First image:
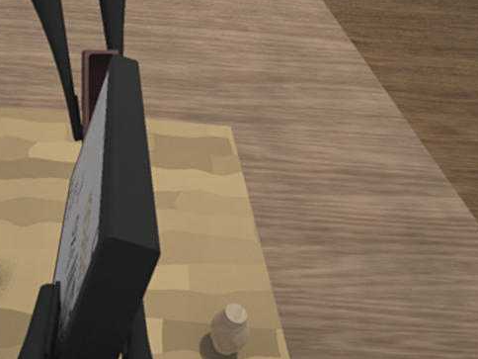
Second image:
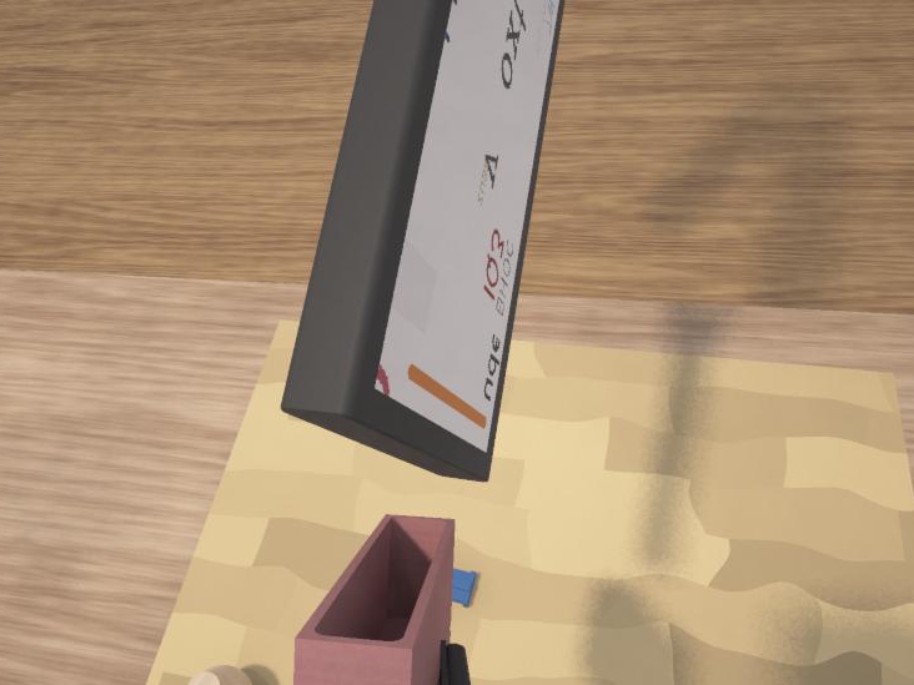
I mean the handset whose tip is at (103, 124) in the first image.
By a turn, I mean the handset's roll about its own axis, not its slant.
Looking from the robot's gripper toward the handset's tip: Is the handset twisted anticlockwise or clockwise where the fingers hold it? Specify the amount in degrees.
17 deg clockwise

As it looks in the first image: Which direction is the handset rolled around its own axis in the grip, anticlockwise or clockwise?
Clockwise

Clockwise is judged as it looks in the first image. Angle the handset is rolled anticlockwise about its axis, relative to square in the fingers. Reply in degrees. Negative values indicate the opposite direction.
-17
